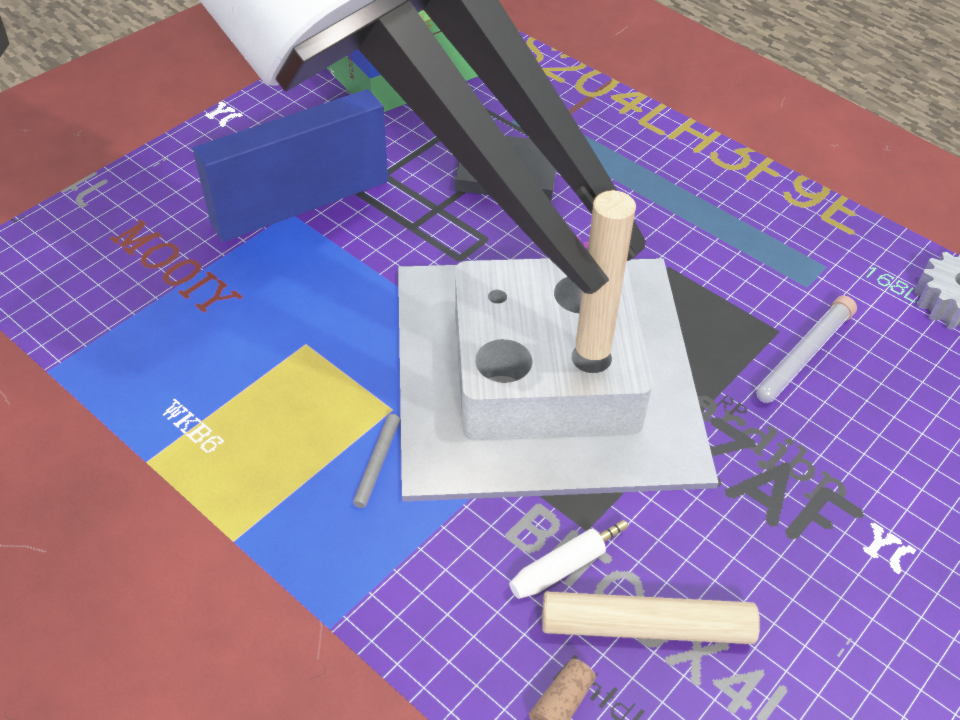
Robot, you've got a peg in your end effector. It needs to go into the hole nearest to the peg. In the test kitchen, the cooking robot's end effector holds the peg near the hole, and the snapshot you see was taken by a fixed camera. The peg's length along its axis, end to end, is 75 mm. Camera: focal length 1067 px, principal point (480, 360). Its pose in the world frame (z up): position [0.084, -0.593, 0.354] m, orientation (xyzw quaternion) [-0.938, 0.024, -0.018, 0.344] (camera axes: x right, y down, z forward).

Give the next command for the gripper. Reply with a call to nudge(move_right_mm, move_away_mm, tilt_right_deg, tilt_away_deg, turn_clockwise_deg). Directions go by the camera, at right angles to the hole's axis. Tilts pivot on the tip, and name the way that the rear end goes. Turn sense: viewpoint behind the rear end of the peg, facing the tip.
nudge(-0.1, -0.1, 0, 0, 0)
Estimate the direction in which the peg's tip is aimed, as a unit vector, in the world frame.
[0.00, 0.00, -1.00]
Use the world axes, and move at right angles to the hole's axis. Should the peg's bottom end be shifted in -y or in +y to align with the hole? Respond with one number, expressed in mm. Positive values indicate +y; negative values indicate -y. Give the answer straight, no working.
-0.1
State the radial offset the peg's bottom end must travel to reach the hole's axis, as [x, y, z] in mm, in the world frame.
[-0.1, -0.1, 0.0]
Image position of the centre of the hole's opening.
(591, 357)
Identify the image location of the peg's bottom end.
(593, 347)
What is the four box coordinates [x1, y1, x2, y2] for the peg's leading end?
[576, 335, 609, 359]
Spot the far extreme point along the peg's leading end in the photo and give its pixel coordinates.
(595, 335)
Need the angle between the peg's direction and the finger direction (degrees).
55.4
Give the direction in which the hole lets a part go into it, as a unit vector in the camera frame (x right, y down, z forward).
[-0.02, 0.65, 0.76]
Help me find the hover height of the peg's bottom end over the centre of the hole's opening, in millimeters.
6.1
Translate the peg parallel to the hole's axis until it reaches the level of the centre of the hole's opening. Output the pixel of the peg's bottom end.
(591, 357)
